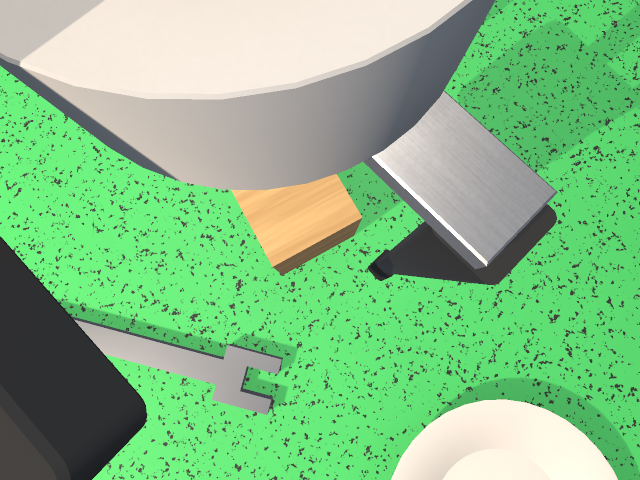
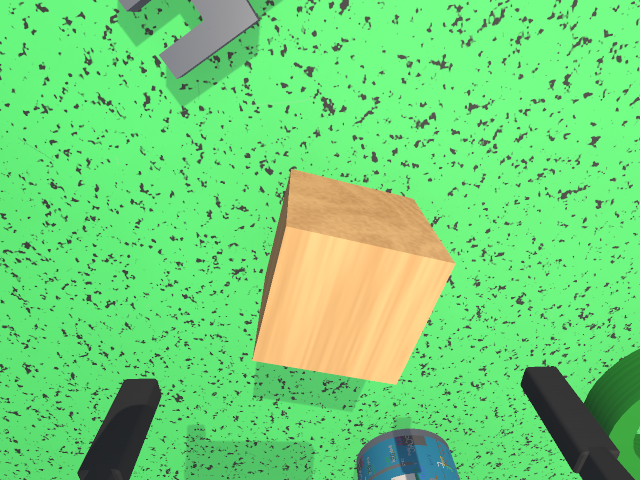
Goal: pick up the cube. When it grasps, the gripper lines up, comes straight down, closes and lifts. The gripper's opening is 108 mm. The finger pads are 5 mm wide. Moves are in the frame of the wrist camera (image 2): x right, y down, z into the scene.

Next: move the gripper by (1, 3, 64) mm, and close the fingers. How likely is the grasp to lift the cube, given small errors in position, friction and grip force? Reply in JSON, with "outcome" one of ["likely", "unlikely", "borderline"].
{"outcome": "unlikely"}

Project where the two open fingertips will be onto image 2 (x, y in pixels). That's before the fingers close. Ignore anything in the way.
(218, 342) and (453, 335)

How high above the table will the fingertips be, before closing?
33 mm

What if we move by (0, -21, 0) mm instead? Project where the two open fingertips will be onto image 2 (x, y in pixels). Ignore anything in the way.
(160, 315) and (521, 306)

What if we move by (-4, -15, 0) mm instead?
(145, 335) and (507, 325)

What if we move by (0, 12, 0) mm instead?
(160, 426) and (521, 414)

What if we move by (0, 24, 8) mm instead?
(170, 453) and (509, 441)

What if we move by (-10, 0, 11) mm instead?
(144, 374) and (476, 364)
